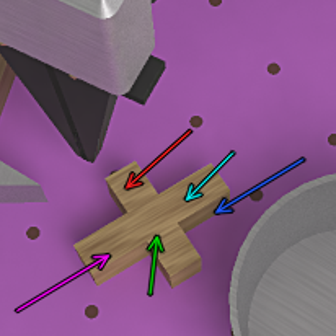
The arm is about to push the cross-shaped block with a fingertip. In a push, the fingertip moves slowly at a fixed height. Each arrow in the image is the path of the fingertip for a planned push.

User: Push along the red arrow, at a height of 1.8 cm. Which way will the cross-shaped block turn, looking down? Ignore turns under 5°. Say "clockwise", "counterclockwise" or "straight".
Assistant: counterclockwise
